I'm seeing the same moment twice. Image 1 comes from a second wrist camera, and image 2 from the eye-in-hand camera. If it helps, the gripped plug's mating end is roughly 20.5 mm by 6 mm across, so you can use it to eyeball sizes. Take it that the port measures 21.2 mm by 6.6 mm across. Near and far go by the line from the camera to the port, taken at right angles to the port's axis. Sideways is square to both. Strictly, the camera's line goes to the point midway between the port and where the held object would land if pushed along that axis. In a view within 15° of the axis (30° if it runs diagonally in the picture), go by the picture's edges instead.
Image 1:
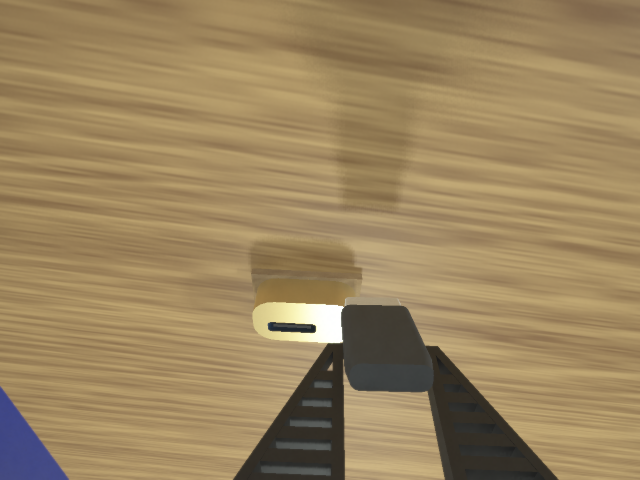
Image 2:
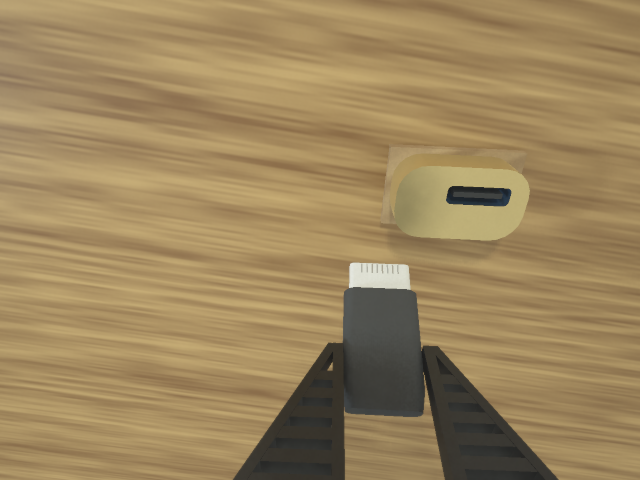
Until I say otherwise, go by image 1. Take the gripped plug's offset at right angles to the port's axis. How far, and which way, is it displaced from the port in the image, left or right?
32.0 mm right
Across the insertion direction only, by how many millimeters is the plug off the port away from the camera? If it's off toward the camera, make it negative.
-25.2 mm
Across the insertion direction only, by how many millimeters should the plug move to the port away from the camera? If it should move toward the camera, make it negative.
+25.2 mm
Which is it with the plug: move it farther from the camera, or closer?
Move it farther from the camera, 25.2 mm.
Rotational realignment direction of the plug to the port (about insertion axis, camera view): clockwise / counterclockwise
clockwise
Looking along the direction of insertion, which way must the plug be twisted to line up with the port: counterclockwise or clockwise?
clockwise
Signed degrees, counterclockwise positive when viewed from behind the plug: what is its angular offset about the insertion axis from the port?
+2
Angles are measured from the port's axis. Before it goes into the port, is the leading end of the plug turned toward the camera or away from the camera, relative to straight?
away
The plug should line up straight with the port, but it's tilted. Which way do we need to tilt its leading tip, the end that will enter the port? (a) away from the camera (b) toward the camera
b
